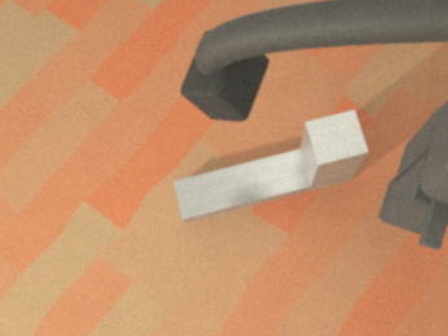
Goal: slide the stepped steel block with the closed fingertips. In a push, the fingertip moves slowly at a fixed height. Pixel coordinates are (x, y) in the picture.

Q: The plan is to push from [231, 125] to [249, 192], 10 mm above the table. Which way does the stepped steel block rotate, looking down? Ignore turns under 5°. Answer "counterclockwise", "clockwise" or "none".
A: counterclockwise
